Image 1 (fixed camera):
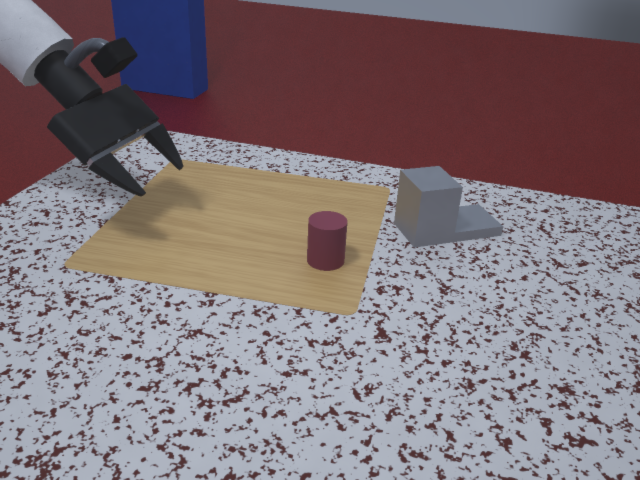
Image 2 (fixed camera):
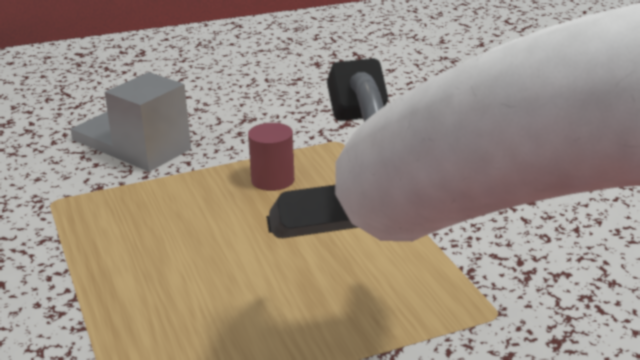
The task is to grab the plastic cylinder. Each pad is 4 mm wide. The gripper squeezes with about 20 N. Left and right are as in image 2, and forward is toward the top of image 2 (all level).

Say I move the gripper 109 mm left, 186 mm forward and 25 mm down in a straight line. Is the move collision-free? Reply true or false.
false
